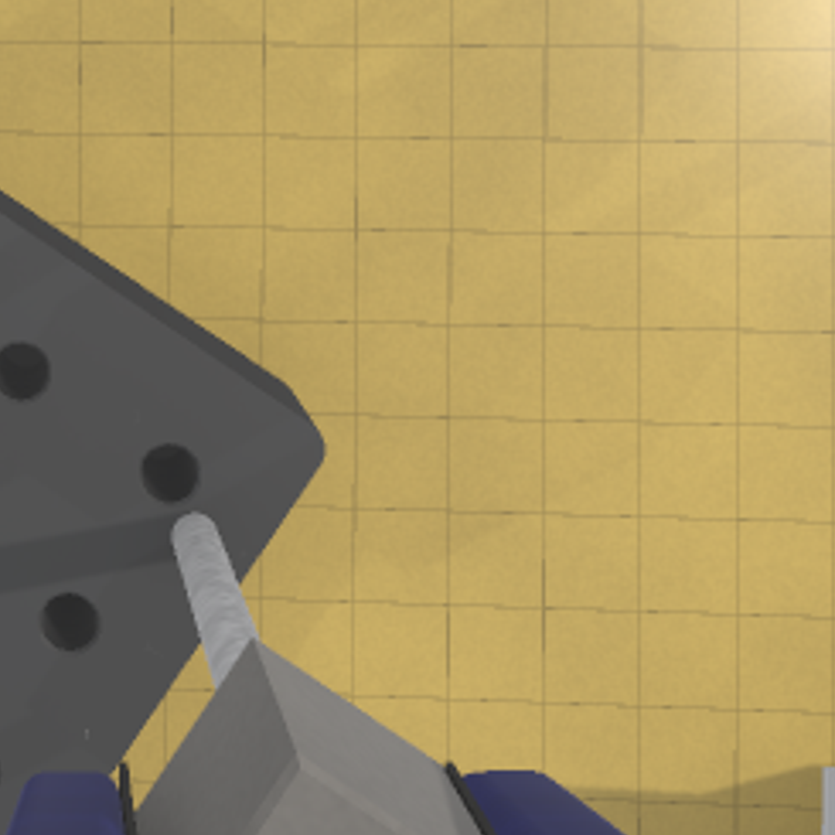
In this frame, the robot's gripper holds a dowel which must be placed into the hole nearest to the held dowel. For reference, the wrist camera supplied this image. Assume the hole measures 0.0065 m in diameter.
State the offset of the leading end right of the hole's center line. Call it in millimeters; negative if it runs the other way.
1
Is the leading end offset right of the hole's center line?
Yes
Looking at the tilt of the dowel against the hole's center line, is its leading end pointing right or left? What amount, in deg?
2.2 deg left
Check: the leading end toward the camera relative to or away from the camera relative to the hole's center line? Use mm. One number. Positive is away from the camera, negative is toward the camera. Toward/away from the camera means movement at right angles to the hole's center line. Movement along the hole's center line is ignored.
7
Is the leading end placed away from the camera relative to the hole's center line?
Yes
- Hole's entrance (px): [169, 475]
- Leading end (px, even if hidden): [193, 533]
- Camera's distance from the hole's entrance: 14.1 cm
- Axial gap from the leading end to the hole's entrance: 0 mm
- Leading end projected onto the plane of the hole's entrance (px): [193, 533]
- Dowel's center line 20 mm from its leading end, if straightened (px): [213, 615]
